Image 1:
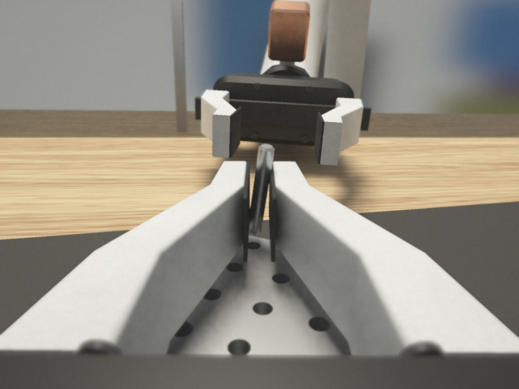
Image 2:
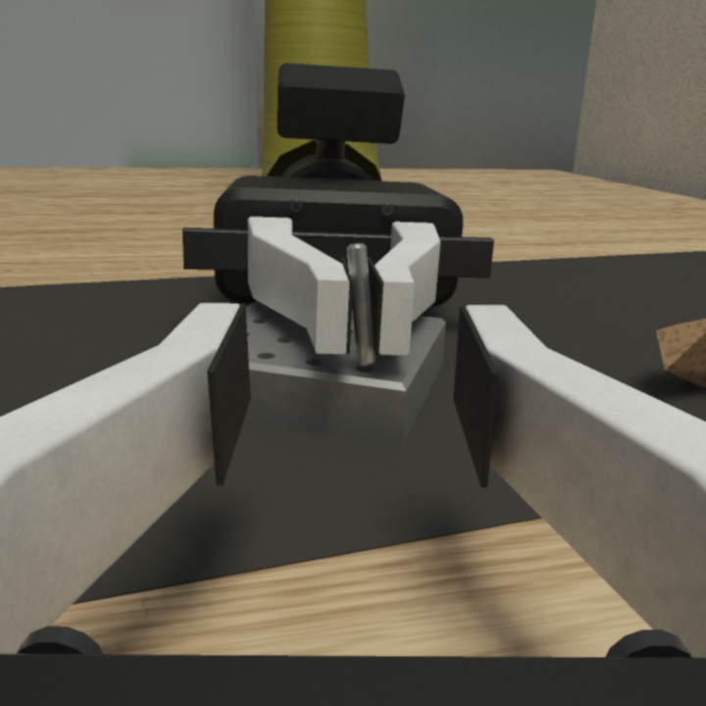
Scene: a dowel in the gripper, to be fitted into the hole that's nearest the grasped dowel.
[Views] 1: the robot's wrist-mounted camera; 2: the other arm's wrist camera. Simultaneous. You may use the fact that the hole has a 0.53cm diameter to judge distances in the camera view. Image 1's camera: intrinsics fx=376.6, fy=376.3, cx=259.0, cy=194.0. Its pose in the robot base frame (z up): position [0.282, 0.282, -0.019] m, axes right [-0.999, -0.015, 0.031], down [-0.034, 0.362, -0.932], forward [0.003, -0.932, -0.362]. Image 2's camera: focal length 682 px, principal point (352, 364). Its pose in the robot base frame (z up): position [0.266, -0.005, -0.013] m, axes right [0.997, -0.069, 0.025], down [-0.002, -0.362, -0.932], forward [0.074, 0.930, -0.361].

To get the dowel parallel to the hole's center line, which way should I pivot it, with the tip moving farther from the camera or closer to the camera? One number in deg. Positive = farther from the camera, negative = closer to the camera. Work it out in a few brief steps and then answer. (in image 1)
If it were straight, the dowel would be seen about 63° from end-on
It's seen about 56° from end-on
Its upper end leans 63 - 56 = 7° closer to the camera, so its tip points farther from the camera
Answer: -7
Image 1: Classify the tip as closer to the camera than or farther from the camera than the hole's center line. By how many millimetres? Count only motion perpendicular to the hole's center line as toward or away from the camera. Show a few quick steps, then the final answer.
Image 1: tip at (253, 232), hole at (253, 245)
Image 2: tip at (366, 364), hole at (365, 368)
Let g be the gap along the axis, d the offset away from image 1's camera, and s the offset to the right in image 1
s ≈ 0.2 mm
In image 1 it looks 4.7 mm out along the axis: 0.87 g + 0.48 d = 4.7
In image 2 it looks 1.3 mm out along the axis: 0.93 g - 0.36 d - 0.04 s = 1.3
Solving: g = 3.1 mm, d = 4.3 mm
Answer: farther, 4.3 mm
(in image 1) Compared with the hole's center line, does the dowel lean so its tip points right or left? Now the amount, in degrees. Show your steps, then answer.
Tip at (253, 232)
30 mm back along its center line: (266, 151)
If it were straight, that would be at (256, 147)
The difference has a component of 9.7 px right
At about 3.2 px/mm, that's 9.7 / 3.2 = 3.0 mm
Its upper end leans asin(3.0 / 30) = 6° that way, so its tip points left
Answer: left, 6 deg
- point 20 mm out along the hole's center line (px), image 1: (254, 190)
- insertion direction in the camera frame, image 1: [-0.03, 0.93, 0.36]
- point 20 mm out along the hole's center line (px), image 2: (367, 298)
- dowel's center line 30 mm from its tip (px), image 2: (356, 251)
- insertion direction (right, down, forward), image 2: [-0.03, 0.93, 0.36]
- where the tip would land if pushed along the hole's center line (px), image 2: (366, 374)
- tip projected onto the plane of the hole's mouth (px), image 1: (253, 239)
